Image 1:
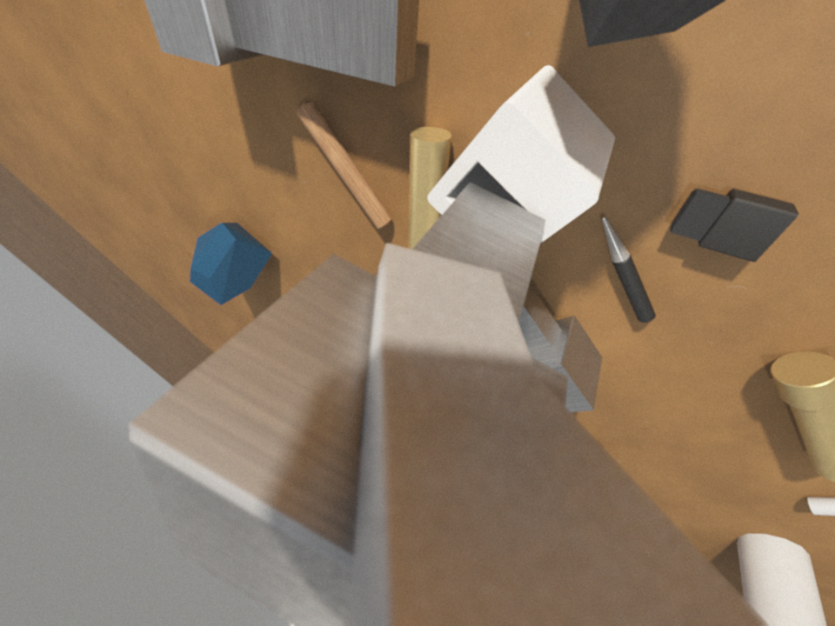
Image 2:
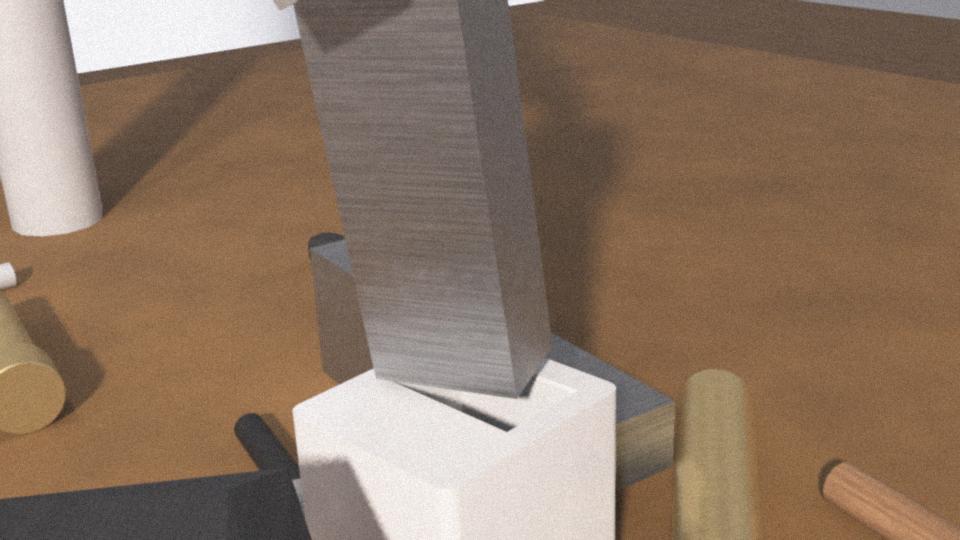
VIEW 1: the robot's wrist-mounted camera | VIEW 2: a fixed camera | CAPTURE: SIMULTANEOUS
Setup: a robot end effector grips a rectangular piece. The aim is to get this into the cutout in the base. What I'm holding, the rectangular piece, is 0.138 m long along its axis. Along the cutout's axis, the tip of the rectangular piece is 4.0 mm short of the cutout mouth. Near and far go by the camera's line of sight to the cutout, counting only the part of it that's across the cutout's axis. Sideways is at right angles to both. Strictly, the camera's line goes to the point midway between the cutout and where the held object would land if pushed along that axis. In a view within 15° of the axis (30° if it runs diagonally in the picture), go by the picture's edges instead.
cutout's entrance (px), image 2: [481, 385]
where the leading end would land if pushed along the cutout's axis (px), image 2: [465, 378]
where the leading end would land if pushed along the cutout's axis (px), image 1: [498, 218]
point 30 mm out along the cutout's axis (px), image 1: [465, 246]
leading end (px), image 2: [464, 362]
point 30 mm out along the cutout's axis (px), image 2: [475, 257]
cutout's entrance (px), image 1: [490, 210]
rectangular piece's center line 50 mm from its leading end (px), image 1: [464, 282]

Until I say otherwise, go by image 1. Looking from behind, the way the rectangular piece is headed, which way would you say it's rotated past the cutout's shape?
Counterclockwise.

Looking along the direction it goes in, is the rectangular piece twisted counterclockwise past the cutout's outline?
Yes.
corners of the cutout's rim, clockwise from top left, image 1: [477, 162], [538, 223], [502, 251], [446, 197]
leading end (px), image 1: [496, 222]

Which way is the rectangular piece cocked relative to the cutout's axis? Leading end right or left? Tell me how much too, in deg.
left, 2 degrees

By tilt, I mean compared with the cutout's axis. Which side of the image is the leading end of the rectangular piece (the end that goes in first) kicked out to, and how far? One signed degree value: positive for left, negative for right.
2°

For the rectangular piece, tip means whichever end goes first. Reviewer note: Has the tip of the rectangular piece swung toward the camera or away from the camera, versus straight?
The tip has swung 8° away from the camera.

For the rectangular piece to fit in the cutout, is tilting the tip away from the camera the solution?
No

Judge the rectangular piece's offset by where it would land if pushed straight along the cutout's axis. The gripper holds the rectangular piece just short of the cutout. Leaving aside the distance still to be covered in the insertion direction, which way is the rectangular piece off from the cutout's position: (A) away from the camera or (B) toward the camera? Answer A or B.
A

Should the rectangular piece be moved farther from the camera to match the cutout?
No

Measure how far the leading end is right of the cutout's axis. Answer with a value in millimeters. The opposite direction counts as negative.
4.7
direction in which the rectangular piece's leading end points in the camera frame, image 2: [0.14, 0.87, 0.47]
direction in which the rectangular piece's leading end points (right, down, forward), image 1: [0.36, -0.56, 0.75]

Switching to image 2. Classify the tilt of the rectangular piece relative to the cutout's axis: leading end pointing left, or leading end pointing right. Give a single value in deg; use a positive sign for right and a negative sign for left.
6

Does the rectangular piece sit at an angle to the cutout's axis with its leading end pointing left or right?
right

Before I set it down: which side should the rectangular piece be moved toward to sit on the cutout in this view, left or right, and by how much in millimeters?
Right, 3.4 millimeters

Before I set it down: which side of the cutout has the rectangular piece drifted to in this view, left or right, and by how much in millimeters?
Left, 3.4 millimeters

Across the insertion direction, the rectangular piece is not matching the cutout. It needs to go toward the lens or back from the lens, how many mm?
Toward the lens, 3.5 mm.

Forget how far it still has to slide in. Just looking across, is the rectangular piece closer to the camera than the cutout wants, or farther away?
farther away
